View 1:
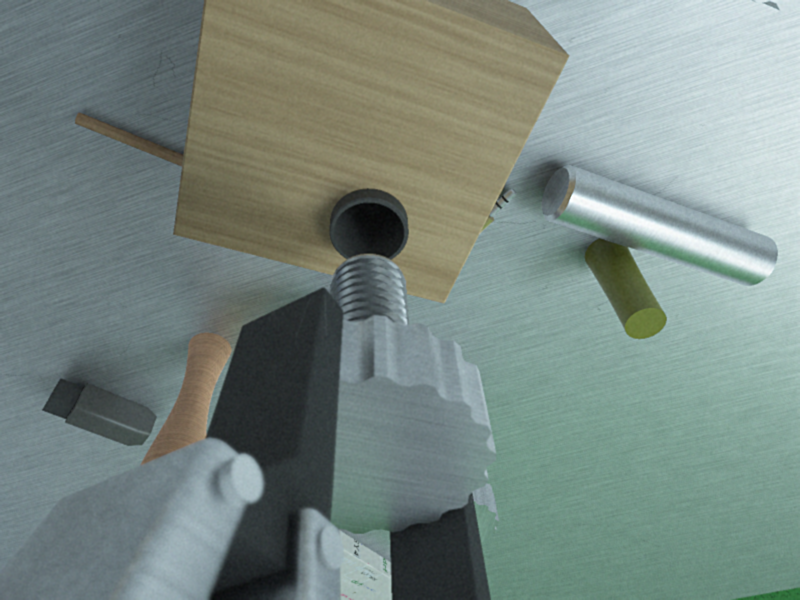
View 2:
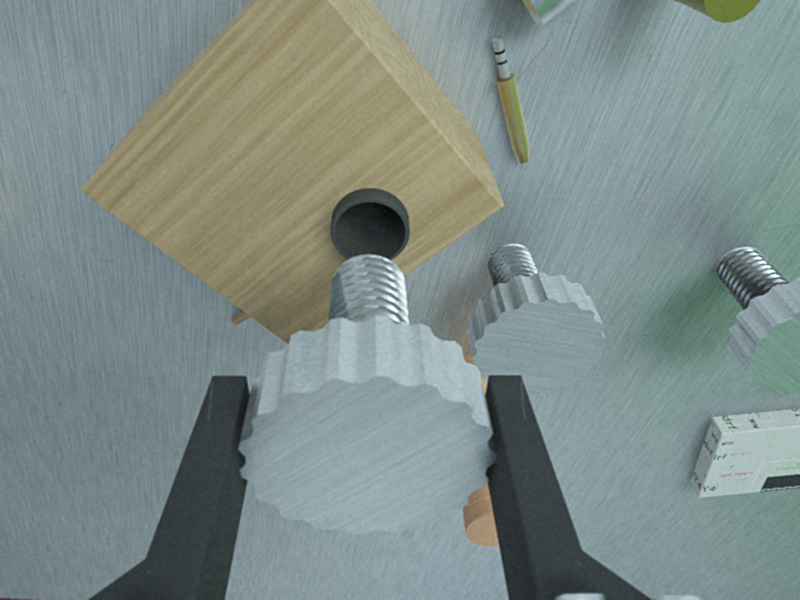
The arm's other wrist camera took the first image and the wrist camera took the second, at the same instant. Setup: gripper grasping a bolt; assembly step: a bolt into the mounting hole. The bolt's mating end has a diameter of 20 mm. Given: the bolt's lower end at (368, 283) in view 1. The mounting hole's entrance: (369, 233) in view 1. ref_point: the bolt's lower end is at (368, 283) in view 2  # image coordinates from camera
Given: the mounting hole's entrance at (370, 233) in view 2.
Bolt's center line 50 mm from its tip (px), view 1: (368, 435)
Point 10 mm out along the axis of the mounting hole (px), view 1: (369, 252)
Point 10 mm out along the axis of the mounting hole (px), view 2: (370, 252)
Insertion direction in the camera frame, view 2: [-0.04, -0.62, 0.78]
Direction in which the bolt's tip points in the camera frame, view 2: [-0.04, -0.62, 0.78]
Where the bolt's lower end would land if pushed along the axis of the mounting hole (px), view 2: (368, 233)
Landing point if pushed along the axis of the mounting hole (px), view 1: (368, 232)
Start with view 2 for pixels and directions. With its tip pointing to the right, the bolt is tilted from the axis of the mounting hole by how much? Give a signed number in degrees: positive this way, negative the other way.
0
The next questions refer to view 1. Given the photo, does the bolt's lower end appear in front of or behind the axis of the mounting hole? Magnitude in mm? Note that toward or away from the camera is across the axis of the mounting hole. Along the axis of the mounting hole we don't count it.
0 mm
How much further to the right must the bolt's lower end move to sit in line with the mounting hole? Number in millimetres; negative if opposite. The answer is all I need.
0
